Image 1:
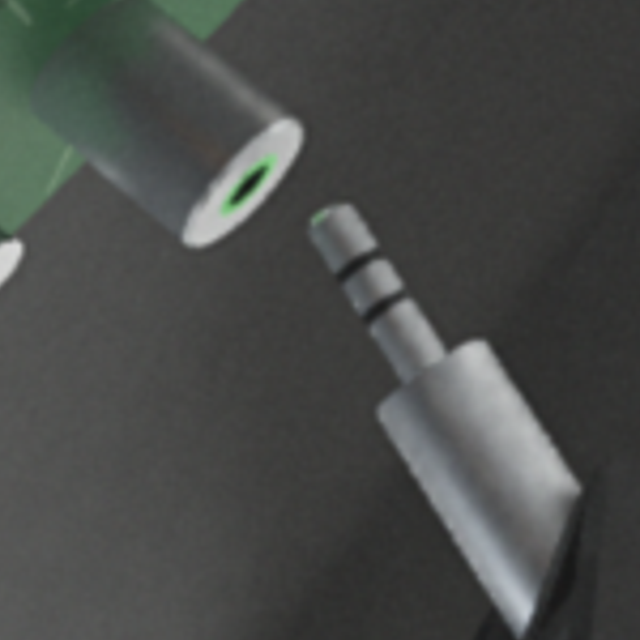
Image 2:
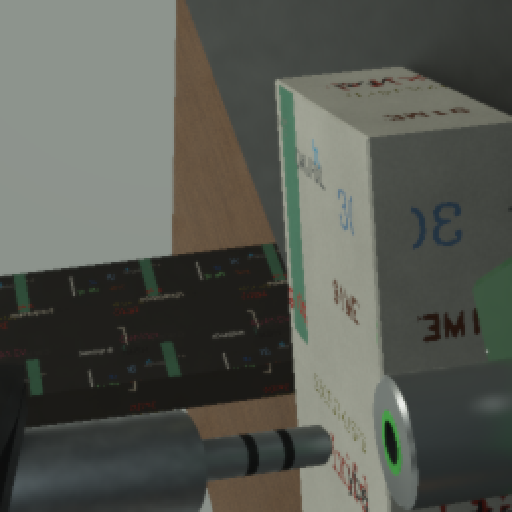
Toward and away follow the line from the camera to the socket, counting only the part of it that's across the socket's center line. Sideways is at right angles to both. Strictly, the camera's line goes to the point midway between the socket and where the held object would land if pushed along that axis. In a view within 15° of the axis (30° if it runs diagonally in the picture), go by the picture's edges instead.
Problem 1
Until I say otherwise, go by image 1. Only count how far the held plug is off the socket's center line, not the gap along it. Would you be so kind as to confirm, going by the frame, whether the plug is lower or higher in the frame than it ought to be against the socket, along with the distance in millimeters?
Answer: Higher, 1.9 mm

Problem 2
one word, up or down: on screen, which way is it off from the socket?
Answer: up

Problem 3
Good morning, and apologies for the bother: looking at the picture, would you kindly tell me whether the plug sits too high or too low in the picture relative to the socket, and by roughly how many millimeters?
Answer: Too high, by 1.9 mm

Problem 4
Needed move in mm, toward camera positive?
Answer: 1.0 mm

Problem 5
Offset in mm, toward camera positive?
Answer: -1.0 mm

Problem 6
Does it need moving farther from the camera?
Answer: No.

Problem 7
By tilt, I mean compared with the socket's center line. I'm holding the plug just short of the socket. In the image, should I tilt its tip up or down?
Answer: Down

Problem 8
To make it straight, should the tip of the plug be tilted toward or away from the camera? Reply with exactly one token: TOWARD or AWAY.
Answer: TOWARD

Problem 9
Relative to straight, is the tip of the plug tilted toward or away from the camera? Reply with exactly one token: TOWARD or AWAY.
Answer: AWAY

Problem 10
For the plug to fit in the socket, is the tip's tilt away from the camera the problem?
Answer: Yes
